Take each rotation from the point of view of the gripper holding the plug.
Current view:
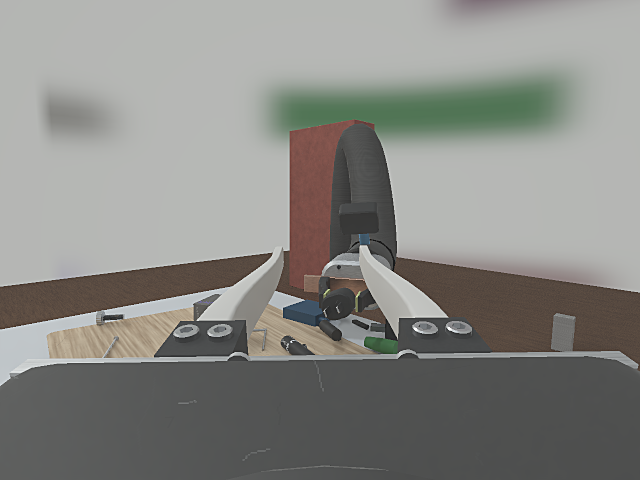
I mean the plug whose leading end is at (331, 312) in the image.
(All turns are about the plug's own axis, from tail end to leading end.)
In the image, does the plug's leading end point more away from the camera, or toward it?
toward

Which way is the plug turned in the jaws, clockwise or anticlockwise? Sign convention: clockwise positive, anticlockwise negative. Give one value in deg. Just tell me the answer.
22

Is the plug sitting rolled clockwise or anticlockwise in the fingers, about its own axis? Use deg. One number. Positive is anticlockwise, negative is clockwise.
-22
